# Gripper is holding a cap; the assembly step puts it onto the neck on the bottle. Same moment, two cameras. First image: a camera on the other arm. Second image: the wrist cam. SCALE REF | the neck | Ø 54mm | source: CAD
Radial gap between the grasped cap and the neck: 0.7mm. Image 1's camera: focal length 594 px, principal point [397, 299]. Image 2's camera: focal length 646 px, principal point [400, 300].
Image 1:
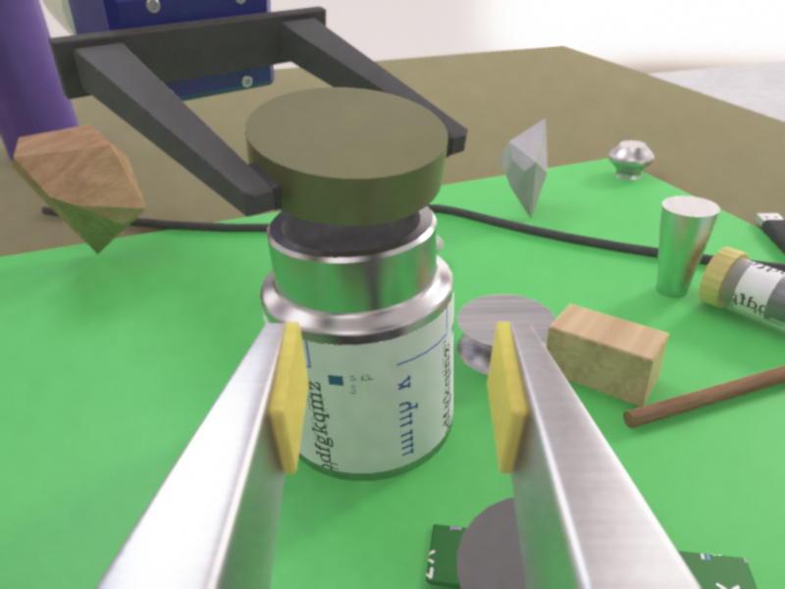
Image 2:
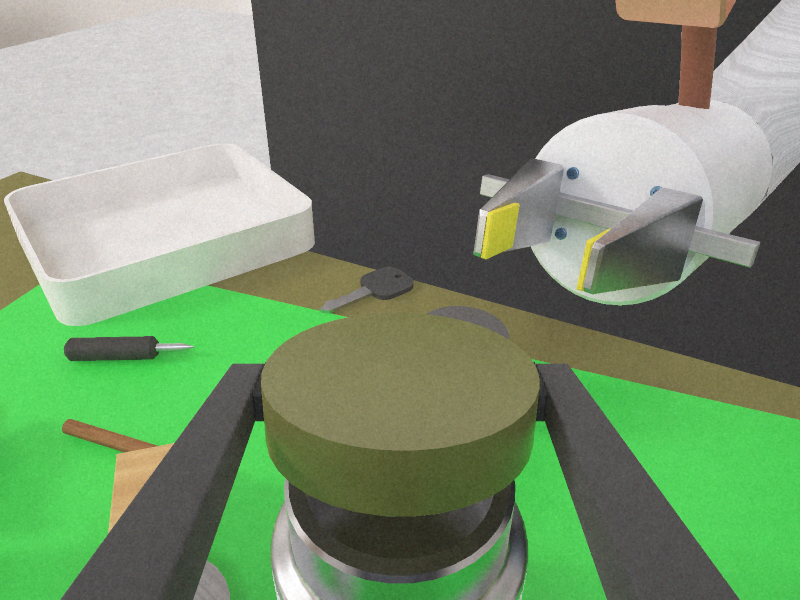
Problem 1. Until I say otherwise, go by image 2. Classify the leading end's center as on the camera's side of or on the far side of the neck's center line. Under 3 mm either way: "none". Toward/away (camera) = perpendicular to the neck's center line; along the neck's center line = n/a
none
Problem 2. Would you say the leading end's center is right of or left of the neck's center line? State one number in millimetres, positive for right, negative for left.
-0.1
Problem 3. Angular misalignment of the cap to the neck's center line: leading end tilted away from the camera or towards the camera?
towards
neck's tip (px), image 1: [351, 219]
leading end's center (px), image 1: [347, 172]
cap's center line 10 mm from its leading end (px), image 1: [348, 141]
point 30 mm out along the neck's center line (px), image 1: [342, 125]
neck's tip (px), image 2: [399, 474]
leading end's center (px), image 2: [399, 426]
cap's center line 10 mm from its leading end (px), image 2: [400, 386]
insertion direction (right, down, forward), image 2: [0.00, 0.82, 0.57]
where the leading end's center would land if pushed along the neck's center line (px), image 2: [399, 473]
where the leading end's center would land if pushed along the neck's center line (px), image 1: [351, 219]
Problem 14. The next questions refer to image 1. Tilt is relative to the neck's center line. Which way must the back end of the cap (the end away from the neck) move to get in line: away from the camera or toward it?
Away from the camera
